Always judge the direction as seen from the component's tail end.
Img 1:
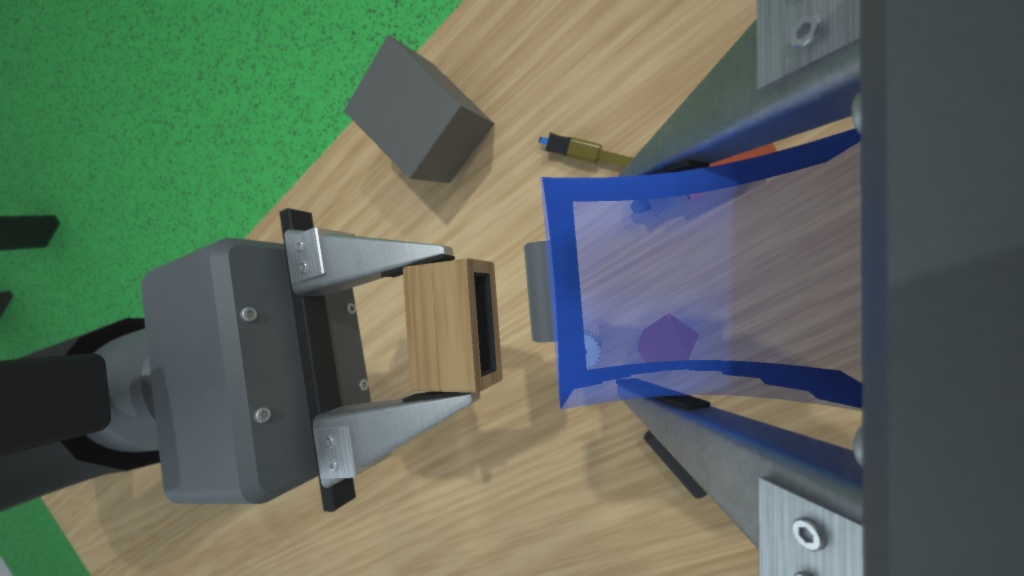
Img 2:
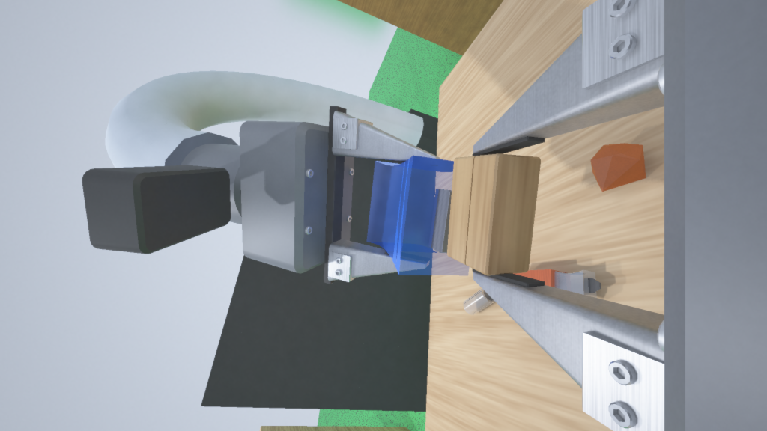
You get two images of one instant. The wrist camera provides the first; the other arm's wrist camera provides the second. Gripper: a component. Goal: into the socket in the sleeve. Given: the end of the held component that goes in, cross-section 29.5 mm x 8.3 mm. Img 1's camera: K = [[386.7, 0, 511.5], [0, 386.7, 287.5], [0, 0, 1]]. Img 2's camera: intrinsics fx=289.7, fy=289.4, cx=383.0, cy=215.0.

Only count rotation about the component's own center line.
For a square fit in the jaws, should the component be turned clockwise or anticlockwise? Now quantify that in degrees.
3 degrees clockwise
